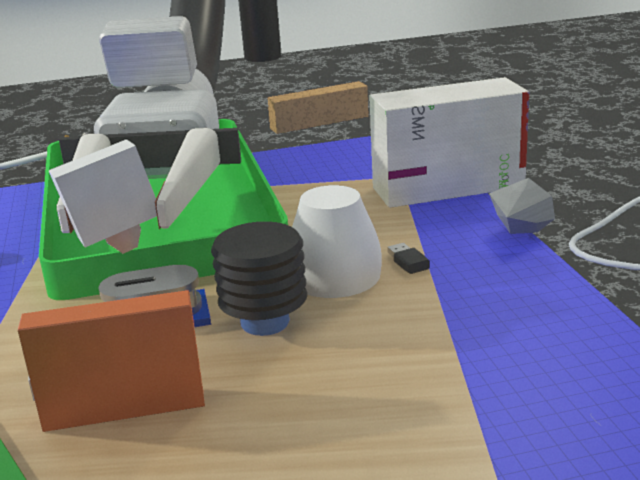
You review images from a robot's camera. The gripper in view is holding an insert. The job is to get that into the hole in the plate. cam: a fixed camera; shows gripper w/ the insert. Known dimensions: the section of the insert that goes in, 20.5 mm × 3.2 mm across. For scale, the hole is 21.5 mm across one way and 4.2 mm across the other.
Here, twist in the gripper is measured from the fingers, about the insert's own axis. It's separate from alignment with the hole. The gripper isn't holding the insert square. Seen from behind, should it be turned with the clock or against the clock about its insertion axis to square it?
It should be turned with the clock.
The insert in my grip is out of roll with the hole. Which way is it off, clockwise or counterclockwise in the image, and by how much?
Counterclockwise, by 13.5°.
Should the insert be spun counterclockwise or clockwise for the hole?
Clockwise
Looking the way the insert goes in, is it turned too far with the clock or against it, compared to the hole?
Against it
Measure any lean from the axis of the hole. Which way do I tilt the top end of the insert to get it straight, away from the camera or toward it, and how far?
Toward the camera, 5.9 degrees
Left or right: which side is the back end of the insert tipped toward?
Left
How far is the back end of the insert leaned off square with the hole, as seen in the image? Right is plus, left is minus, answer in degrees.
-11.9°
